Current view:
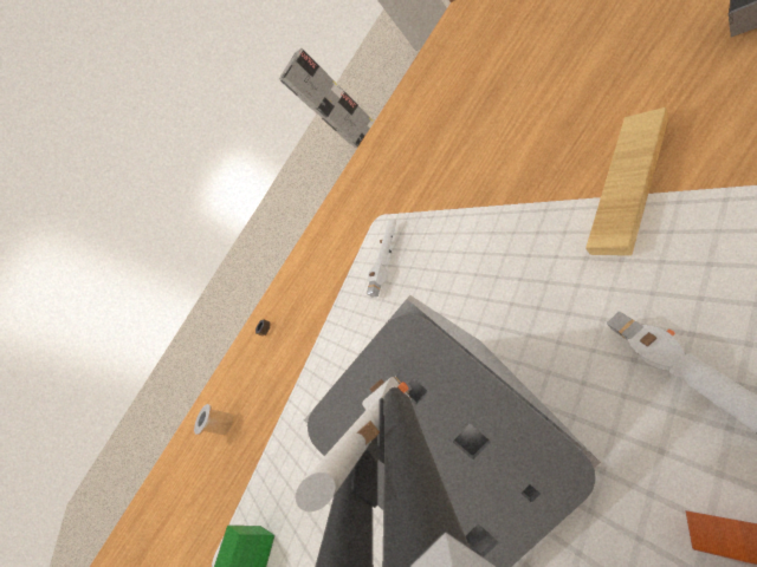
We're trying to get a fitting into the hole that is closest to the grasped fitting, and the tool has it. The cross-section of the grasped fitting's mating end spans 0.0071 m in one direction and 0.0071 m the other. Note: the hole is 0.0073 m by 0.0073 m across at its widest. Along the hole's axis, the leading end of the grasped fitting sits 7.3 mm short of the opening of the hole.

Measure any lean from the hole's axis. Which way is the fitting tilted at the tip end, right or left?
Right
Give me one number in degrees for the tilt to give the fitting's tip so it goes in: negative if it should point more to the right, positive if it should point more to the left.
+7°
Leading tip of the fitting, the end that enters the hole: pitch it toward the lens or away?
Toward the lens
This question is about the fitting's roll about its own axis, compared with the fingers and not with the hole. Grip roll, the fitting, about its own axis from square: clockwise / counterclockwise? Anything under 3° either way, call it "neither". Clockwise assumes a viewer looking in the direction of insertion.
clockwise
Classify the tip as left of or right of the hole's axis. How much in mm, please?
6.3 mm left
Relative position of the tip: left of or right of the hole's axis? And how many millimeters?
6.3 mm left
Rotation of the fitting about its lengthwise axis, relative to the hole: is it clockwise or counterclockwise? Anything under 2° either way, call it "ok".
clockwise
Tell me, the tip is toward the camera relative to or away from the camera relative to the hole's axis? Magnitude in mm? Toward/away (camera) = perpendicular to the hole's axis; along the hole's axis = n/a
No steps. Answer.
3.2 mm toward
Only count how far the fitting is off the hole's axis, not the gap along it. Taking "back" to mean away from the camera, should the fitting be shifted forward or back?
back
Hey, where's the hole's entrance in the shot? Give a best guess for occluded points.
(414, 392)
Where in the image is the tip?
(398, 386)
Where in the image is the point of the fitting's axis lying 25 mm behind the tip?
(380, 409)
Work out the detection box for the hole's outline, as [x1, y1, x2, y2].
[401, 379, 428, 405]
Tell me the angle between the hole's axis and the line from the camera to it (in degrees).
22
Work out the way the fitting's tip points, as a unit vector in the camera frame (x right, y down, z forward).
[0.27, 0.01, 0.96]
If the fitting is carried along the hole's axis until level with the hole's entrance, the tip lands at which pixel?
(401, 379)
